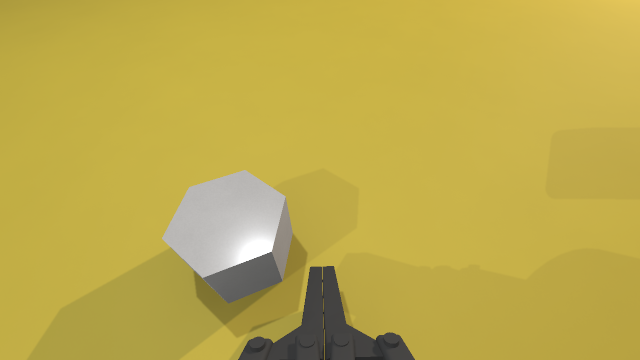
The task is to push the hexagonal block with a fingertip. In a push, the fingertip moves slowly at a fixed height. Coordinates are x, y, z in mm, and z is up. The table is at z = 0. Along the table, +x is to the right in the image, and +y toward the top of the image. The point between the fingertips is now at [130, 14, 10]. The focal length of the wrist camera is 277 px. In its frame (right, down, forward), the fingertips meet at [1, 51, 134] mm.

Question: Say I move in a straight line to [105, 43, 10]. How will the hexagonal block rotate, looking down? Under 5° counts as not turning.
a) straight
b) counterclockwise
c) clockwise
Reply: b

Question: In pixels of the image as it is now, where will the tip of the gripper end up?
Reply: [277, 231]

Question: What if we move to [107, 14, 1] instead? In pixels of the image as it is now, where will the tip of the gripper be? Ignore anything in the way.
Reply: [278, 290]

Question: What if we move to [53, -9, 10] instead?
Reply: [146, 337]

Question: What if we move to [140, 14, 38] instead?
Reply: [348, 261]
